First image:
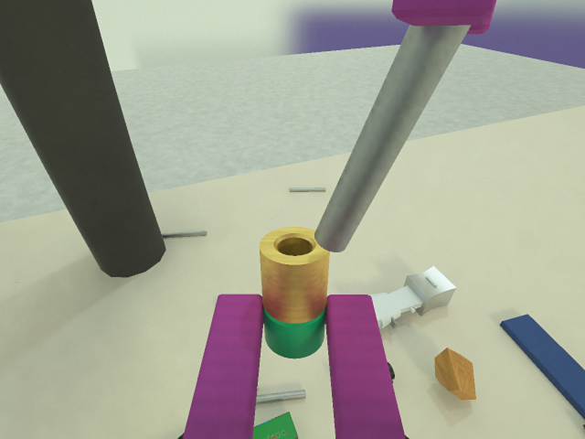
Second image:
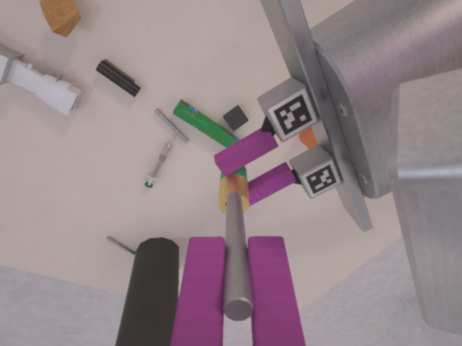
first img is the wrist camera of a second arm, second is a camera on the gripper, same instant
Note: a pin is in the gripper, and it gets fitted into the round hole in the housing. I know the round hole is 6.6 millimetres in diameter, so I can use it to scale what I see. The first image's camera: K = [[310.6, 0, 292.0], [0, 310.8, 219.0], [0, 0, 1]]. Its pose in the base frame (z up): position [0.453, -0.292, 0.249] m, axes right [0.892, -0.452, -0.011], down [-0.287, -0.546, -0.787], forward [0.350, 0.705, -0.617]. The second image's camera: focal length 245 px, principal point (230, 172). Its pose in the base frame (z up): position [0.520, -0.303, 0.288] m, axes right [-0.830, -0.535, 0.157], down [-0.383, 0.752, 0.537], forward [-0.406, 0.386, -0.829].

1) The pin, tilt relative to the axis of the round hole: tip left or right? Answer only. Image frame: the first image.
left
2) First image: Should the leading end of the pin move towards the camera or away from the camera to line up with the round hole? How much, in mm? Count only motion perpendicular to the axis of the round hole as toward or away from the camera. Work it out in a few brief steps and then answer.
The first image: tip at (329, 241), round hole at (294, 243)
The second image: tip at (234, 198), round hole at (233, 205)
Let g be the gap along the axis, d the offset away from the first image's camera, and s the offset to the right in the first image
s ≈ 6.2 mm
In the first image it looks 0.5 mm out along the axis: 0.85 g + 0.53 d - 0.03 s = 0.5
In the second image it looks 0.1 mm across the axis (right is positive): -0.9 d - 0.43 s = 0.1
Solving: g = 2.7 mm, d = -3.1 mm
Final answer: away, 3.1 mm
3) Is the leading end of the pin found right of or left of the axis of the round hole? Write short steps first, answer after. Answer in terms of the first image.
Tip at (329, 241), round hole at (294, 243)
Gap along the axis ≈ 2.8 mm
Pushed straight in, it lands at (329, 254)
Its miss has a component of 34.5 px right
Scale that way ≈ 5.58 px/mm
Offset = 34.5 / 5.58 = 6.2 mm
Final answer: right
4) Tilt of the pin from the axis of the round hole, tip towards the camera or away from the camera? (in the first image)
away
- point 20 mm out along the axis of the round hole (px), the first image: (295, 134)
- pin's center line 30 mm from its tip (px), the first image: (425, 52)
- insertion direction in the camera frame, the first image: [0.00, 0.89, 0.46]
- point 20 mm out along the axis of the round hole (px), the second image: (234, 245)
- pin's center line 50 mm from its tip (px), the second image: (238, 298)
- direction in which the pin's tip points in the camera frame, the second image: [0.00, -0.31, 0.95]
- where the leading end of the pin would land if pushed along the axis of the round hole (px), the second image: (234, 193)
